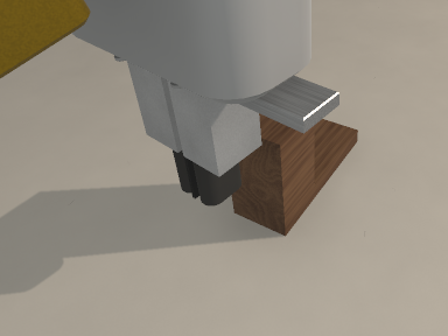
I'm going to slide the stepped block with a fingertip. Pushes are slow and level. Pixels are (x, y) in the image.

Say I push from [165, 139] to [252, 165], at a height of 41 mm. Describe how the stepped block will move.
It slides, and turns counterclockwise by about 30° (seen from above).

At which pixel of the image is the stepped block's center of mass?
[283, 161]

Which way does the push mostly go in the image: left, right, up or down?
right
